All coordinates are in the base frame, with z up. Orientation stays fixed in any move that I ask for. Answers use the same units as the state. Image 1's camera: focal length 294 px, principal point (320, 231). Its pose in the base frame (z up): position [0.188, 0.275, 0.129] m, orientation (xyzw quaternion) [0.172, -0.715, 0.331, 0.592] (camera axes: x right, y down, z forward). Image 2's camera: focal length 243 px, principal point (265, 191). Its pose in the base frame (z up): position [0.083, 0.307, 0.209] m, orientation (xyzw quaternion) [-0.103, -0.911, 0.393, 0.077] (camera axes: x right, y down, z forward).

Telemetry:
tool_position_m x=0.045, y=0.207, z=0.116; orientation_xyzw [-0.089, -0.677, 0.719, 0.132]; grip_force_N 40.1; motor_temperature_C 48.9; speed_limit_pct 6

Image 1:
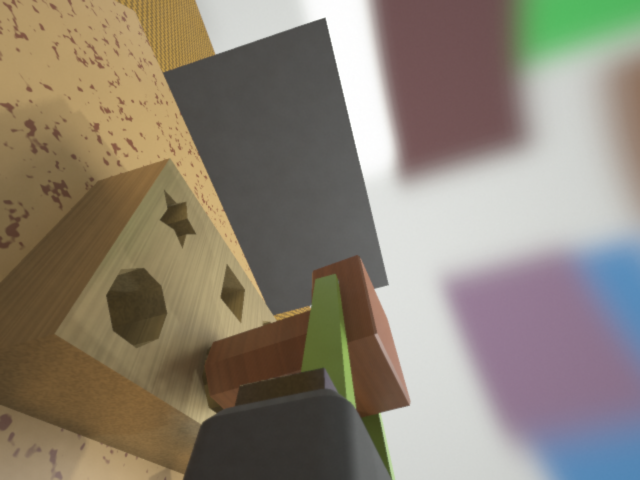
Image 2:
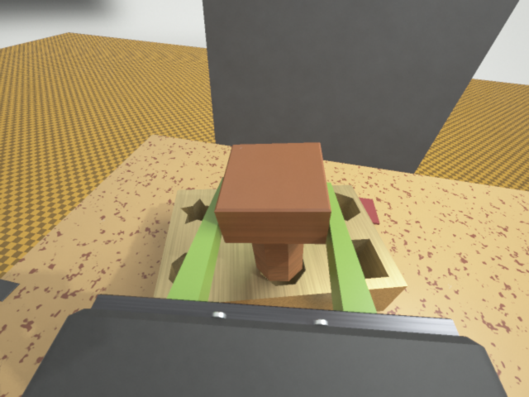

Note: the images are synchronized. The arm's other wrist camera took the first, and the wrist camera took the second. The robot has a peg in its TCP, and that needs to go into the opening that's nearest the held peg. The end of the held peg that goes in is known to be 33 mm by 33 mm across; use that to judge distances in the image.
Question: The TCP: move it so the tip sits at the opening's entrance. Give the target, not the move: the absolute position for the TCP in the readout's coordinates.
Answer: x=0.043, y=0.208, z=0.112
